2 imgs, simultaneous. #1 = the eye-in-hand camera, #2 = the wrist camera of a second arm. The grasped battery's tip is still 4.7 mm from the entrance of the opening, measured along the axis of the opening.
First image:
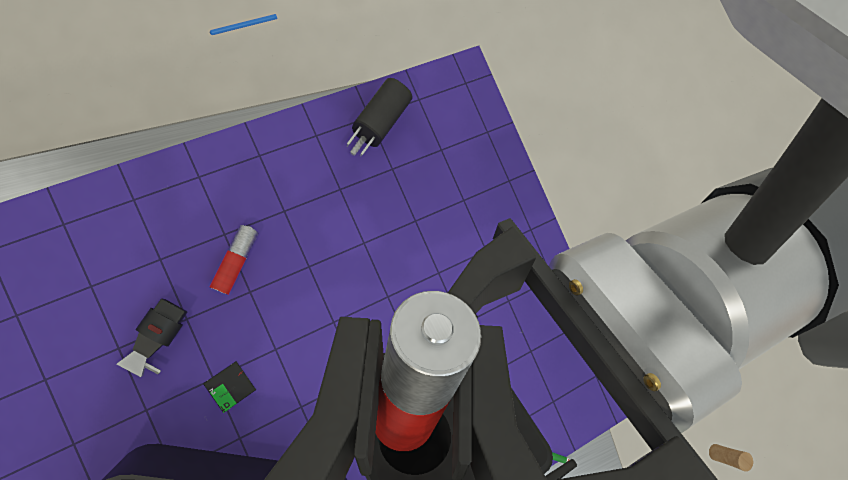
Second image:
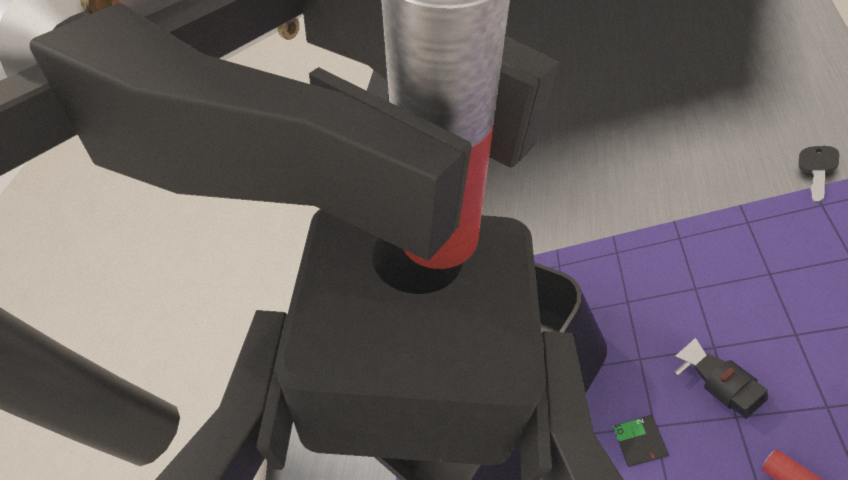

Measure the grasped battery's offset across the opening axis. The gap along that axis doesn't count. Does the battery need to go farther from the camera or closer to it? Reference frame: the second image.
Closer to the camera, by 1.3 mm.

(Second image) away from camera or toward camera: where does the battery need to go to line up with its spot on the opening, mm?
toward camera, 1.3 mm

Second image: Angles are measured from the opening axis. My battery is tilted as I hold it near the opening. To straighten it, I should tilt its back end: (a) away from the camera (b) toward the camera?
a

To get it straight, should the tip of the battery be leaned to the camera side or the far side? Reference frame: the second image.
Lean it 5° to the camera side.

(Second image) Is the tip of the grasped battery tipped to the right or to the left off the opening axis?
Right

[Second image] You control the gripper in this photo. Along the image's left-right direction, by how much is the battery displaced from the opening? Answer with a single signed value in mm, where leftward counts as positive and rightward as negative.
-3.6 mm

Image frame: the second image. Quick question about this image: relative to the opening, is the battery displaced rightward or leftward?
It's displaced rightward.
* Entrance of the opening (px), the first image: (414, 436)
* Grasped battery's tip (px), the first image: (403, 419)
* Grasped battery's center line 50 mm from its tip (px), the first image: (436, 330)
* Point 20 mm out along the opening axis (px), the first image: (416, 411)
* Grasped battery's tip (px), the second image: (438, 236)
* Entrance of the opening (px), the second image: (417, 256)
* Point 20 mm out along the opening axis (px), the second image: (423, 178)
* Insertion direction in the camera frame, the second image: [-0.06, 0.64, 0.77]
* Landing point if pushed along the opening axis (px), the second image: (437, 252)
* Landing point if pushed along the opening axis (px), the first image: (403, 424)

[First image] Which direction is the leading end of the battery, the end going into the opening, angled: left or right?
left

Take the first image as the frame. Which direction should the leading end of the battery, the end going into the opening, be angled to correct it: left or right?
right

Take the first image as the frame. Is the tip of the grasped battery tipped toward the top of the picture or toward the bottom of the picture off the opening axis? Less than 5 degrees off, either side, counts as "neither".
neither
